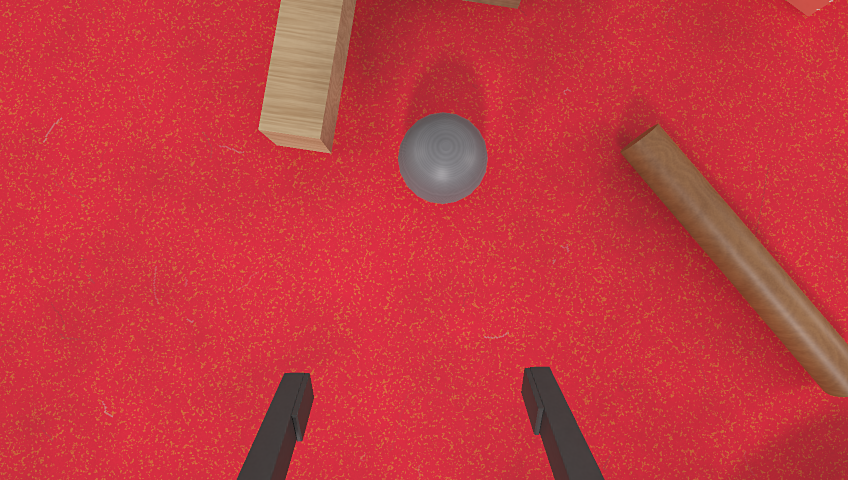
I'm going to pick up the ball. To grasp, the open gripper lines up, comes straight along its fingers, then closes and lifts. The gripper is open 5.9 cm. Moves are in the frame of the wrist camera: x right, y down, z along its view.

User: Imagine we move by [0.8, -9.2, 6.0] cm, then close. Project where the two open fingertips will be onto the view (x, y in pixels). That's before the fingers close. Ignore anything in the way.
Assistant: [370, 119] and [508, 117]

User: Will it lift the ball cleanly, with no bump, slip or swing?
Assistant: No.

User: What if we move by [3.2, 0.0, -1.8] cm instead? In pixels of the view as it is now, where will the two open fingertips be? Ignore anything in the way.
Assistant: [428, 412] and [675, 405]

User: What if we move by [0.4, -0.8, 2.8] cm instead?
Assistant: [346, 332] and [515, 329]

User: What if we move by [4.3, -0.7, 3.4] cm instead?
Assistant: [456, 333] and [618, 329]
